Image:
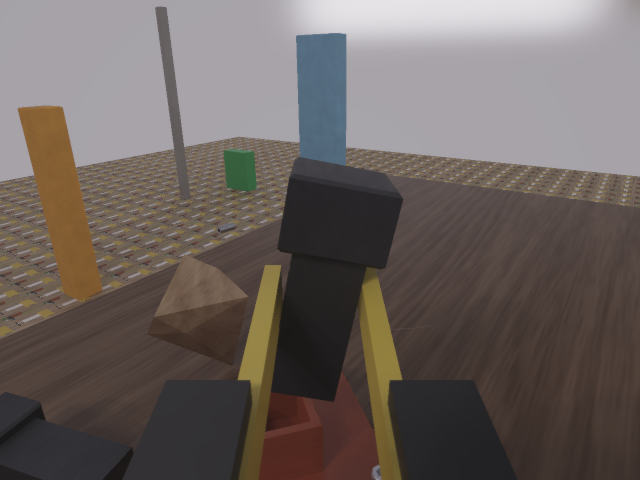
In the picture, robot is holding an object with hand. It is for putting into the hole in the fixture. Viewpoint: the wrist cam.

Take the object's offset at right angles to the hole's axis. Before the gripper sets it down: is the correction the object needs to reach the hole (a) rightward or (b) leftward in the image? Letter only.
b
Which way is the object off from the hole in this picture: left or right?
right
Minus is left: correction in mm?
-9.7 mm
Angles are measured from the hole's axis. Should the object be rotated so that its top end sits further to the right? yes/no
no
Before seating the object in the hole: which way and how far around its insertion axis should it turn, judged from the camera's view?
counterclockwise 16°
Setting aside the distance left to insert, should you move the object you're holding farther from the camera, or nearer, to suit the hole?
Farther
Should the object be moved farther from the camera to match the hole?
Yes
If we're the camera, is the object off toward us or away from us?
toward us
